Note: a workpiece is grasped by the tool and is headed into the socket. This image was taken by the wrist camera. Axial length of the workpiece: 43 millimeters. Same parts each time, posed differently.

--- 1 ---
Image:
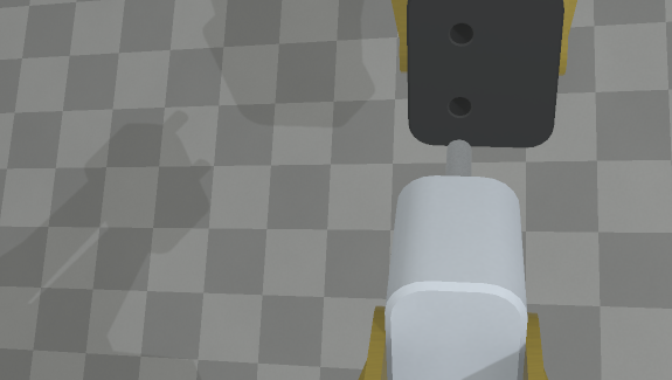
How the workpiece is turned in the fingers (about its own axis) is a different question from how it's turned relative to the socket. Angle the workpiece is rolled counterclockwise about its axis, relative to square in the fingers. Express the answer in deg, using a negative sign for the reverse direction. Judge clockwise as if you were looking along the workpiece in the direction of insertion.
0.0
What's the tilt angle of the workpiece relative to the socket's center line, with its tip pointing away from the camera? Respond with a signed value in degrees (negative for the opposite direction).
0.0
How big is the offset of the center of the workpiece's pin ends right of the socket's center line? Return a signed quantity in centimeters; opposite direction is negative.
0.00
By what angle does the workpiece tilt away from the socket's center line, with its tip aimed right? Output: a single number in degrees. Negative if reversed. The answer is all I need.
0.0
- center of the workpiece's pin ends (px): [458, 190]
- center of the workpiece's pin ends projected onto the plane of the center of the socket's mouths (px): [460, 71]

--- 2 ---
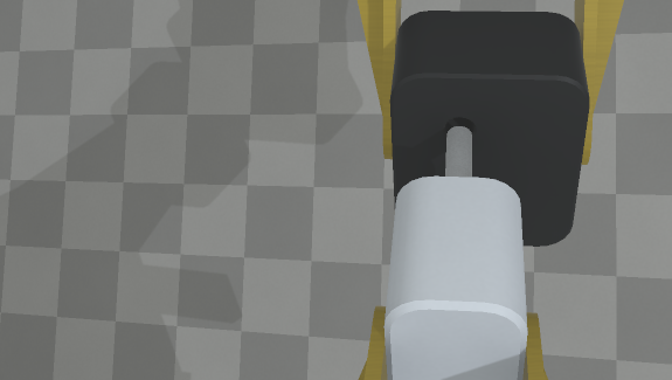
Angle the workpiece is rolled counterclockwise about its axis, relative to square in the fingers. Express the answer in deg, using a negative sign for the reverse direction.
0.0
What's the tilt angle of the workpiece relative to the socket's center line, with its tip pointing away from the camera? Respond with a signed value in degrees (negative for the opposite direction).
0.0
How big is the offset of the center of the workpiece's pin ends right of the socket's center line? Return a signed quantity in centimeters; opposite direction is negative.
0.00
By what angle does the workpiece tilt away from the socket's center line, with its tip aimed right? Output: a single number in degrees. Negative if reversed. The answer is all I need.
0.0
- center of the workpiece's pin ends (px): [458, 172]
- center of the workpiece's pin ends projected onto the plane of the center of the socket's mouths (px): [458, 170]

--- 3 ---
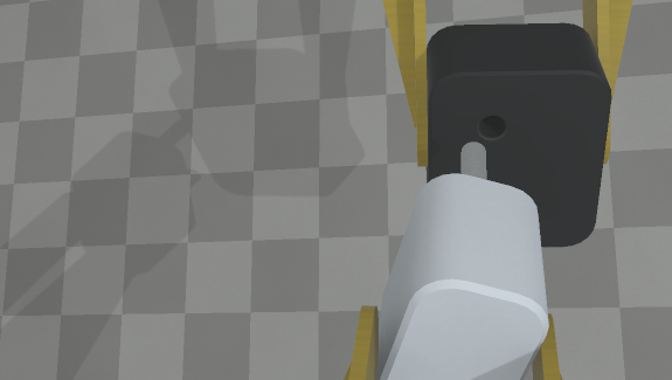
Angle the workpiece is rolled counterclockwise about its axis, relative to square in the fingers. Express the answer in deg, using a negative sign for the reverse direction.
-16.0
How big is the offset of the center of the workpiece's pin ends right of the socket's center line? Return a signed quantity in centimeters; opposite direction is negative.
-0.66
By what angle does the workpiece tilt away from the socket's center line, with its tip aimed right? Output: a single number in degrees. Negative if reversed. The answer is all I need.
+3.9
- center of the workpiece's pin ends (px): [458, 190]
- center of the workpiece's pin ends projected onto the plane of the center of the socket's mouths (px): [455, 159]

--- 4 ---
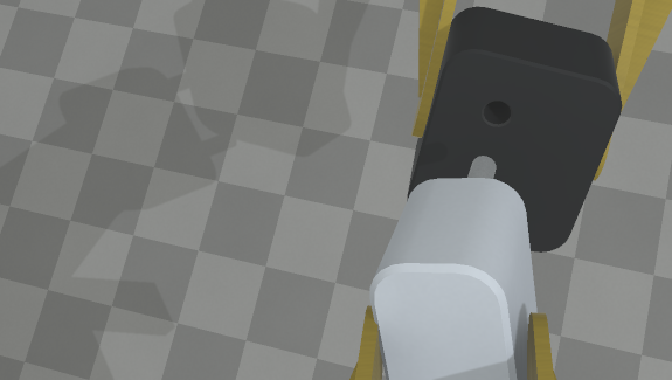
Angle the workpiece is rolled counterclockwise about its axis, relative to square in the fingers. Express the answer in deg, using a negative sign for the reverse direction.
+8.3
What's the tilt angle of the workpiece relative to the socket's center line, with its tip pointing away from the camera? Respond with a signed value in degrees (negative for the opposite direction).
+4.8
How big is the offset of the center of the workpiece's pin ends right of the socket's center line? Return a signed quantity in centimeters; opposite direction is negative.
+0.17
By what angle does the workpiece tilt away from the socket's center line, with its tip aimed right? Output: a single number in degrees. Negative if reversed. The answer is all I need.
+6.9
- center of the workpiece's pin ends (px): [490, 210]
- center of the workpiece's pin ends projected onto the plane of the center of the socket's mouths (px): [491, 174]

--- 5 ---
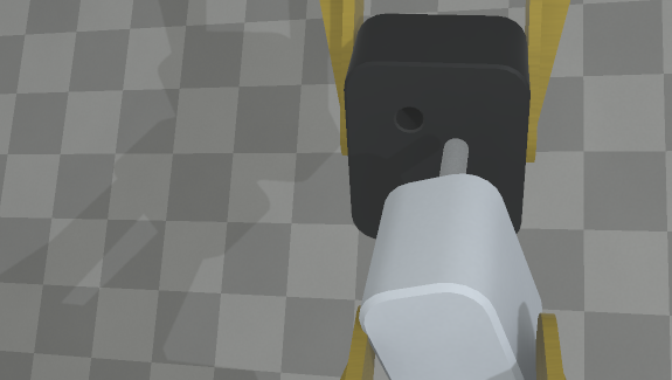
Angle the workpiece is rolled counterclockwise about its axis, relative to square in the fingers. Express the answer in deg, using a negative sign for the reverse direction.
+19.0
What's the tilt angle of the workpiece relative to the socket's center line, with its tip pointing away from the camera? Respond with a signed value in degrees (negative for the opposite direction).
-1.3
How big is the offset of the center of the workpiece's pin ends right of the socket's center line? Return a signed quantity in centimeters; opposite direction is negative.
+1.20
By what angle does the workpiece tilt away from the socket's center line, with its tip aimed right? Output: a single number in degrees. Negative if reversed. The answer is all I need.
+2.8
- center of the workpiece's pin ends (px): [472, 187]
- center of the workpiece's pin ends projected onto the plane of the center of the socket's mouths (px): [473, 164]

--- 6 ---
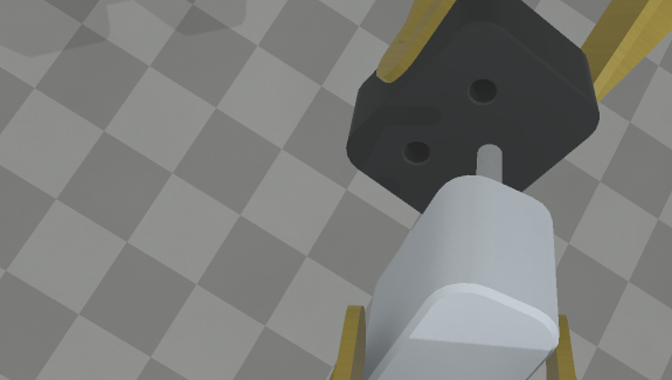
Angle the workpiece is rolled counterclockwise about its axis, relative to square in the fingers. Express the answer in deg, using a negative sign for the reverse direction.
-26.8
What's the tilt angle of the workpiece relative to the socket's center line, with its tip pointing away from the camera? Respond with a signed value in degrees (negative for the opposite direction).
-0.7
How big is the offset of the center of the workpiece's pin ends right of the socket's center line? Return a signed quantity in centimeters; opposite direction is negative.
+0.33
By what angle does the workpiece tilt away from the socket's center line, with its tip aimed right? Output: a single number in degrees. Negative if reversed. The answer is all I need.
+1.9
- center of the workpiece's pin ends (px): [464, 188]
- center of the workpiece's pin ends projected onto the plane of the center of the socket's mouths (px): [465, 153]

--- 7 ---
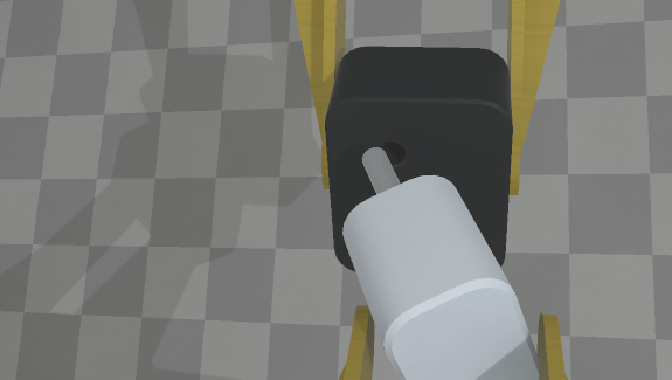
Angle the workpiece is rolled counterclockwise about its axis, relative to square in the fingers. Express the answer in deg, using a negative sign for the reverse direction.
+17.0
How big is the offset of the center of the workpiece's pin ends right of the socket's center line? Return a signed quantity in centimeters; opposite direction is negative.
-0.06
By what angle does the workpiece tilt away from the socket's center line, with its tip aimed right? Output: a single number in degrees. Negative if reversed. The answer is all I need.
-20.7
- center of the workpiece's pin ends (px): [389, 192]
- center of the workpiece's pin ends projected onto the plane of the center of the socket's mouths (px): [391, 179]

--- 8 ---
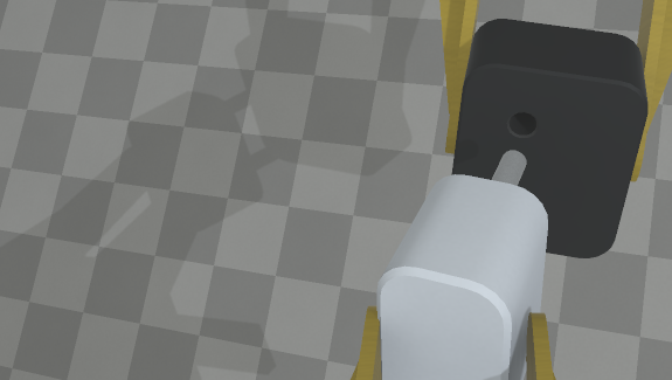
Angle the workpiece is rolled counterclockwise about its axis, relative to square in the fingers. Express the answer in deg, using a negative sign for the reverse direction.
-0.4
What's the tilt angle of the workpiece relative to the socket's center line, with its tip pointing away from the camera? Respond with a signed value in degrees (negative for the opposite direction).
+1.4
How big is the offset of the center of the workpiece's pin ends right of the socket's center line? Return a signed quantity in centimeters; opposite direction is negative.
0.00
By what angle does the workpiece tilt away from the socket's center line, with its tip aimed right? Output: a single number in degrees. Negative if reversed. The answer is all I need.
+10.6
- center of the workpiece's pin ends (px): [512, 202]
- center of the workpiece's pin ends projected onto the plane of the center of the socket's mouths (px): [515, 165]
